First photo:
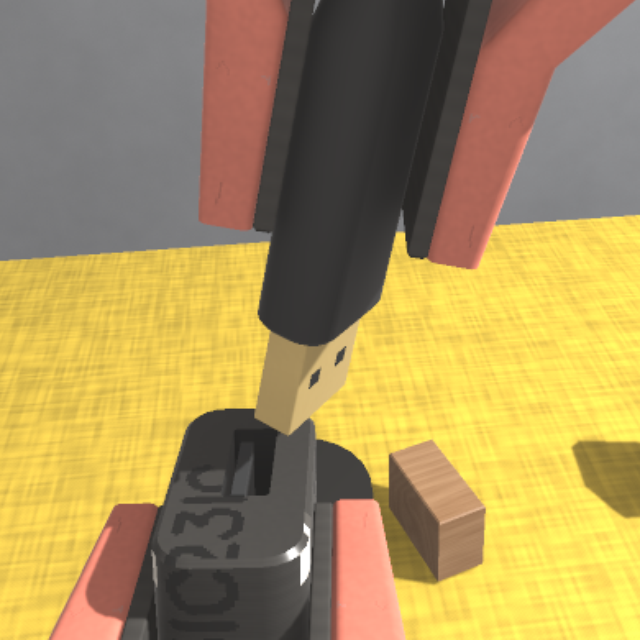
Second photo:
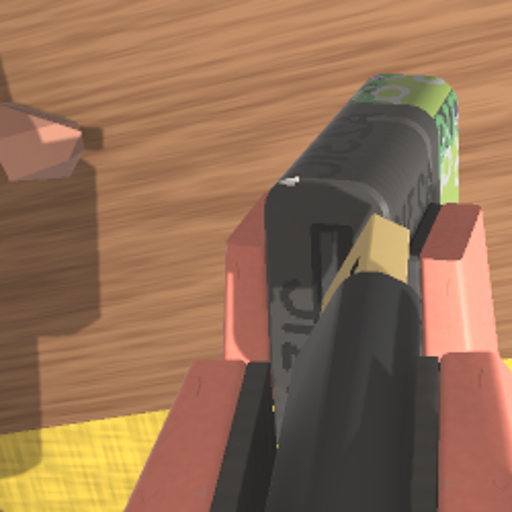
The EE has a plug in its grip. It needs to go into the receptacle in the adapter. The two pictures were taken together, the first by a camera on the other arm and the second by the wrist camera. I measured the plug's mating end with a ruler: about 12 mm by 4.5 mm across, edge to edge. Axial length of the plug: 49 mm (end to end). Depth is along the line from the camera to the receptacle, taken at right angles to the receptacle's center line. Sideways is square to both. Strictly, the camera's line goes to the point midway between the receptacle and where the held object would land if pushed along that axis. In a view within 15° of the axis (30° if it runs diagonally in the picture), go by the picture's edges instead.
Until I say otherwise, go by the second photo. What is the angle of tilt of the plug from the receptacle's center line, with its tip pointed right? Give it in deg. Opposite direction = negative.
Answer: -14
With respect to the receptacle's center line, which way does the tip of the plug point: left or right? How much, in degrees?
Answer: Left, 14°
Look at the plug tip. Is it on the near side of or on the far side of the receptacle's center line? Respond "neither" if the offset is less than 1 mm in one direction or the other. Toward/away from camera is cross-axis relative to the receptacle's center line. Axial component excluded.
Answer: Near side
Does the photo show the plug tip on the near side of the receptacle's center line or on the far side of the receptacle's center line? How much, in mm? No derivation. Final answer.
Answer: Near side, 6.2 mm
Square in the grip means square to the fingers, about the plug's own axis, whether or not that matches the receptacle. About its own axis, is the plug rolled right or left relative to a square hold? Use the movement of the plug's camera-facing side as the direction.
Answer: Right
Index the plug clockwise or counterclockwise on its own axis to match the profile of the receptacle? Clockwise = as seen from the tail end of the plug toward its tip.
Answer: Counterclockwise
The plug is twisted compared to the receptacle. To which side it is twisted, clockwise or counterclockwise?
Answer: Clockwise
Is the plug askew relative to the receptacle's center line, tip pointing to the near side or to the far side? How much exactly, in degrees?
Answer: Near side, 1°
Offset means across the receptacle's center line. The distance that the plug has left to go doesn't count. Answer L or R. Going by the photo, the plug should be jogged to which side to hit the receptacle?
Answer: L
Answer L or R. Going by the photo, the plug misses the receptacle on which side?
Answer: R
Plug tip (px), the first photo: (301, 401)
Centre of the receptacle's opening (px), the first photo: (250, 460)
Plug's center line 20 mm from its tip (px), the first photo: (334, 241)
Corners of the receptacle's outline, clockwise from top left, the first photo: (234, 429), (277, 428), (269, 495), (220, 496)
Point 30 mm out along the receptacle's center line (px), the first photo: (240, 189)
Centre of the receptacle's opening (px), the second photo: (332, 276)
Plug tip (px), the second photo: (366, 264)
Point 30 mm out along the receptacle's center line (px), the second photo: (230, 438)
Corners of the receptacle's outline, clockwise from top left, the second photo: (310, 222), (352, 225), (355, 329), (313, 326)
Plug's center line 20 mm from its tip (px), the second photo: (350, 393)
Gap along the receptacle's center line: 4.6 mm
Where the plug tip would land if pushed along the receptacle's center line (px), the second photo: (377, 245)
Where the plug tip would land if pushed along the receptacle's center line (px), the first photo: (301, 438)
